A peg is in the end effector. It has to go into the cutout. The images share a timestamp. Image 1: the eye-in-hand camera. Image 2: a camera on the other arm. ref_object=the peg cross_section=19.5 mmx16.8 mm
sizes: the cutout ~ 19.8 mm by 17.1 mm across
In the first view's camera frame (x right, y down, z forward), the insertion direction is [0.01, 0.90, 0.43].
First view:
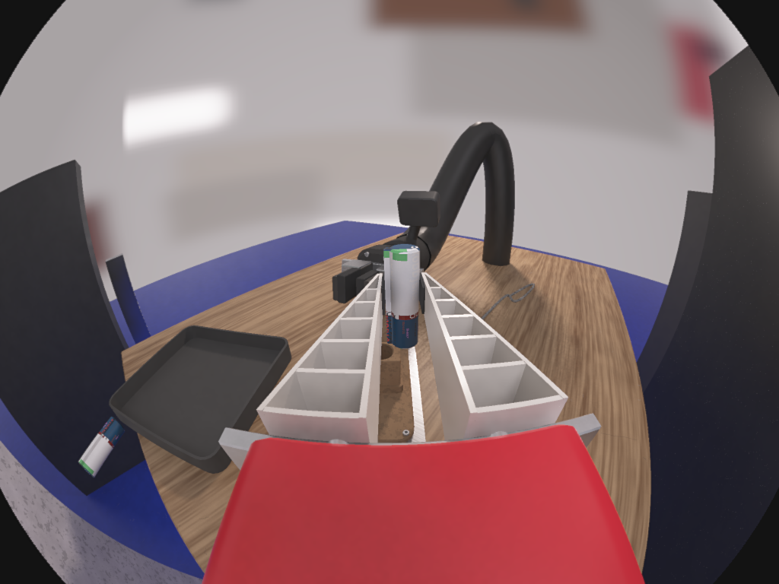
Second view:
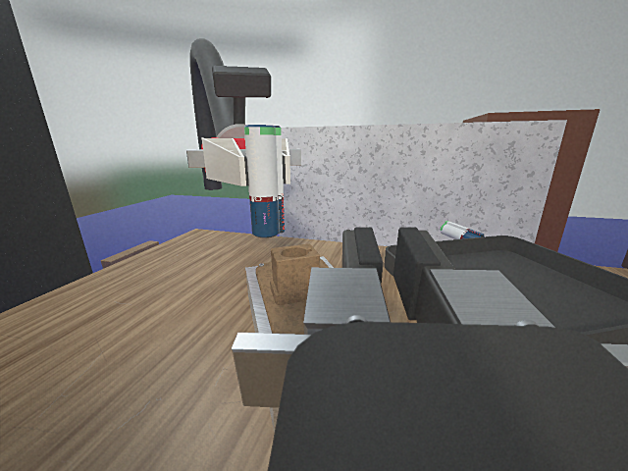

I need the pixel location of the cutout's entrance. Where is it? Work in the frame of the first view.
[380, 351]
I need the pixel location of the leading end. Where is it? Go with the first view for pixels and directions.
[404, 342]
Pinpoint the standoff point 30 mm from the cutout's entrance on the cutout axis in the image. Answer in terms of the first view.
[379, 313]
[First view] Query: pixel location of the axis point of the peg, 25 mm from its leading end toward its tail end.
[404, 307]
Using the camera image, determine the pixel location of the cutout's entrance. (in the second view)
[294, 251]
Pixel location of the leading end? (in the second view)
[266, 234]
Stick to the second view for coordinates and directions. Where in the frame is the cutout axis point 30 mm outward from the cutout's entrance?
[292, 204]
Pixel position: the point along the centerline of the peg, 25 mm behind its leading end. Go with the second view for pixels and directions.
[263, 193]
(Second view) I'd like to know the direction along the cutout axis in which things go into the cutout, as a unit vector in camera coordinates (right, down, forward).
[0.01, 0.94, 0.33]
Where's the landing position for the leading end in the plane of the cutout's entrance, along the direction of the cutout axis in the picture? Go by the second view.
[267, 251]
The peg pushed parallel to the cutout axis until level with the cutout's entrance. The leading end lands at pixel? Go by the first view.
[404, 356]
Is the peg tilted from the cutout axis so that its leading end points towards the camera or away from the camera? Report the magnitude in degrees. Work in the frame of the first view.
0°
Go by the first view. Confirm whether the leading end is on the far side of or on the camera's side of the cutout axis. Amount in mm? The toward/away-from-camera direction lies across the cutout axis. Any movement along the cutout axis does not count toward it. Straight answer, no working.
6 mm to the camera's side
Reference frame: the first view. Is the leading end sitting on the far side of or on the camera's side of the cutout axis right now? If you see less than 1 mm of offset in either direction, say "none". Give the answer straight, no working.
Camera's side
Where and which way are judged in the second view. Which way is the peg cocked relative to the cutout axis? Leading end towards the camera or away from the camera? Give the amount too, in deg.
0°
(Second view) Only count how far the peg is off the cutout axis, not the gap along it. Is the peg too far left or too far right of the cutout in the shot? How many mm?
Left, 17 mm
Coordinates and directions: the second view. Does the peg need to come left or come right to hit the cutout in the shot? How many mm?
Right, 17 mm
